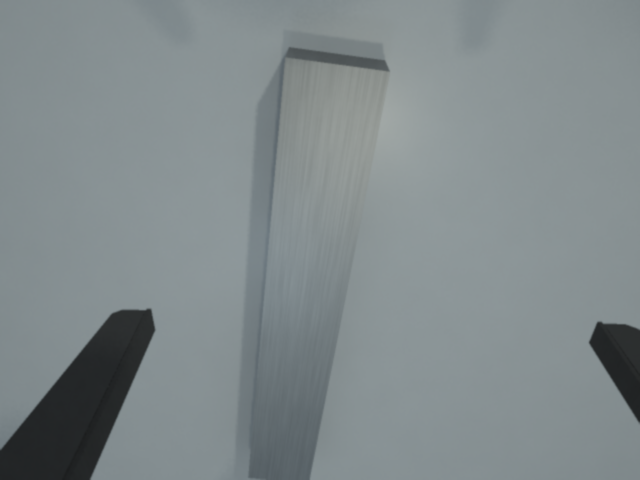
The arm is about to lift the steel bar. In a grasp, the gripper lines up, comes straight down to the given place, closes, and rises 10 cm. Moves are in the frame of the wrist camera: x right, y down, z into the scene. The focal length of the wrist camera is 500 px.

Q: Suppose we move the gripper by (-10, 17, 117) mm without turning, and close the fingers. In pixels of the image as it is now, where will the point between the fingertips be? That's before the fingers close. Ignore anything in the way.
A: (318, 317)

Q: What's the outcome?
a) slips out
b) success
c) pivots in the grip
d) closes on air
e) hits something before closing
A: b
